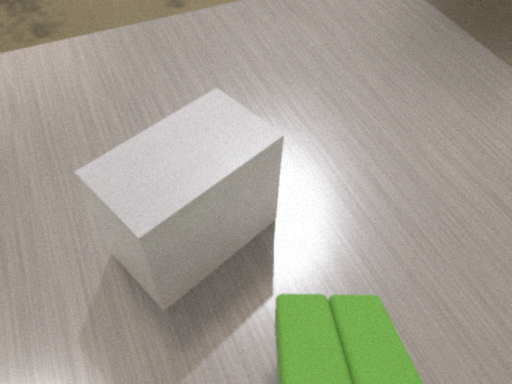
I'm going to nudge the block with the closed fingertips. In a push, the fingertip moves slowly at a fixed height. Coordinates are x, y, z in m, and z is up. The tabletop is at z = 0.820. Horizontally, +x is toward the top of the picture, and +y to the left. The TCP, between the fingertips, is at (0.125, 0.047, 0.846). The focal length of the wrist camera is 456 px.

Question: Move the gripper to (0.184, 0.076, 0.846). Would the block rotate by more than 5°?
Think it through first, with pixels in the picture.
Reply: The push goes from (326, 311) to (224, 146).
In the picture, it goes mostly up.
The center of mass is at (190, 198). Projected to the push's height, it's at (189, 189).
The push's line passes right of the center of mass.
Pushing up, right of the center of mass, turns it counterclockwise.
Answer: Yes.
